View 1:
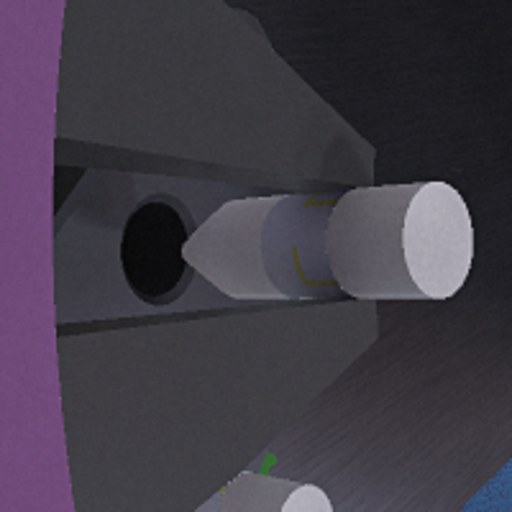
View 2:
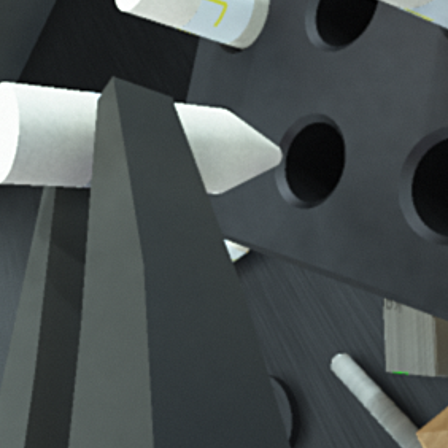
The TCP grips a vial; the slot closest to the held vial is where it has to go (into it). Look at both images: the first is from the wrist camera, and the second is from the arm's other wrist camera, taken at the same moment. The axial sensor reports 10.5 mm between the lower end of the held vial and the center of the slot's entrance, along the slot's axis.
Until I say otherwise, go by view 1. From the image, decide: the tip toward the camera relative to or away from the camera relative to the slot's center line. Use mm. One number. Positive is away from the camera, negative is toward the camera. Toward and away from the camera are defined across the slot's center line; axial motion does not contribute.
-1
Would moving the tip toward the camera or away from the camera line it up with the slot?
away
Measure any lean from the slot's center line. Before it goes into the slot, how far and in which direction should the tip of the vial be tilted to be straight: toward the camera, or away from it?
6° toward the camera
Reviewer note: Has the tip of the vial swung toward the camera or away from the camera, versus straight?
The tip has swung 6° away from the camera.
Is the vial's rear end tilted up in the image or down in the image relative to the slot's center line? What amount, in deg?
up, 3°
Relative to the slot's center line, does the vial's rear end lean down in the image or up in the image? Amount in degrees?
up, 3°
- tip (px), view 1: (190, 251)
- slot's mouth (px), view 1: (161, 249)
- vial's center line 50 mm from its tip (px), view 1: (375, 242)
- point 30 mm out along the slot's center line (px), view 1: (264, 254)
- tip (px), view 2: (274, 156)
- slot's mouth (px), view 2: (308, 160)
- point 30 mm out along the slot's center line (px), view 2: (202, 135)
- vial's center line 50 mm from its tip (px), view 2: (68, 138)
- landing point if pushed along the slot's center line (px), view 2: (309, 164)
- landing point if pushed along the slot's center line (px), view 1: (157, 249)
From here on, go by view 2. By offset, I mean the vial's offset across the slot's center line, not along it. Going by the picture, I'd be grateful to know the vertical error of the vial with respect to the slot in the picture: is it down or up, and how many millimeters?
Down, 1 mm
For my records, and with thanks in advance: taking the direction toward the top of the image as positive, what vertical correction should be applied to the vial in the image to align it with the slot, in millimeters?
+1 mm
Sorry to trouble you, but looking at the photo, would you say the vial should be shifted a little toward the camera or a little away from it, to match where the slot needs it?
away
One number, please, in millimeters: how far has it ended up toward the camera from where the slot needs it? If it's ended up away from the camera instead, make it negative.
+1 mm
